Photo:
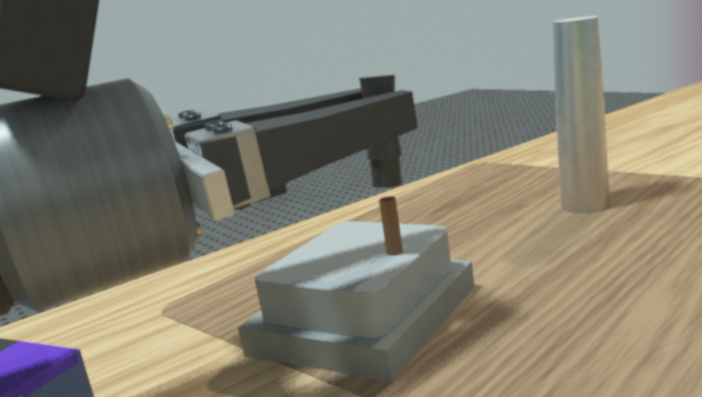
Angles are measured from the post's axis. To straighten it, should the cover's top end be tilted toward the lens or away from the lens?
Toward the lens, 5 degrees.
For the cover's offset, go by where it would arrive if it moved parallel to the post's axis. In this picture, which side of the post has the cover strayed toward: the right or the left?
It has strayed toward the right.
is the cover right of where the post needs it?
yes
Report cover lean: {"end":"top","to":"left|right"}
{"end":"top","to":"right"}
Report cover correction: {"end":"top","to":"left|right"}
{"end":"top","to":"left"}
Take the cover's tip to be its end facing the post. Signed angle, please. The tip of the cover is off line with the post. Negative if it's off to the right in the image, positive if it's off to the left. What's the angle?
3°
